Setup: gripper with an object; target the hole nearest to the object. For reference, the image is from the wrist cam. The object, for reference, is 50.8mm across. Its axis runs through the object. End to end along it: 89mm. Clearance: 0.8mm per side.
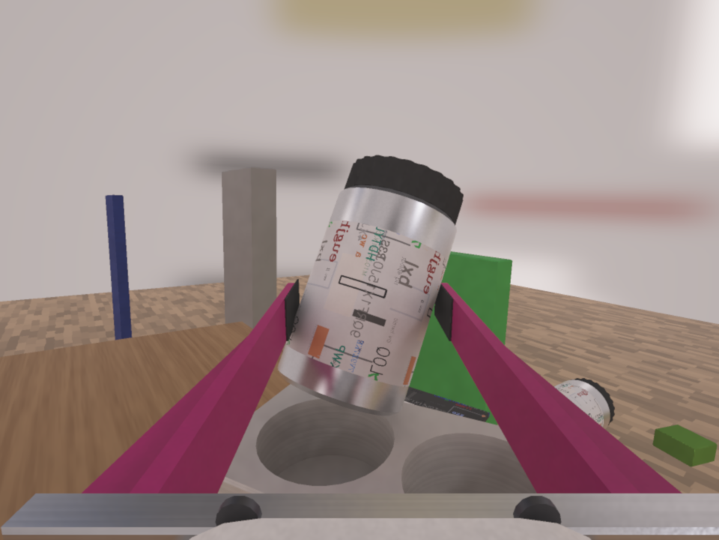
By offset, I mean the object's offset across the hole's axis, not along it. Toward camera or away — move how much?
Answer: 5.8 mm toward the camera.
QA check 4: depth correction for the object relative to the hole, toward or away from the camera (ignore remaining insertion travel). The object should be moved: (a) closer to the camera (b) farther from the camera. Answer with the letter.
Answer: a
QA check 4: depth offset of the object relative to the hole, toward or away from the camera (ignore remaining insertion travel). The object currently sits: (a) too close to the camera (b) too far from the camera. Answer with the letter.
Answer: b
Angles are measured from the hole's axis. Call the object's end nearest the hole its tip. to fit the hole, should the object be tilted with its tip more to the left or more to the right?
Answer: right
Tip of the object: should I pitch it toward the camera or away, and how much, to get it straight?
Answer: Away, 19°
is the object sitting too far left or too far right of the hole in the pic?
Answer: too far right
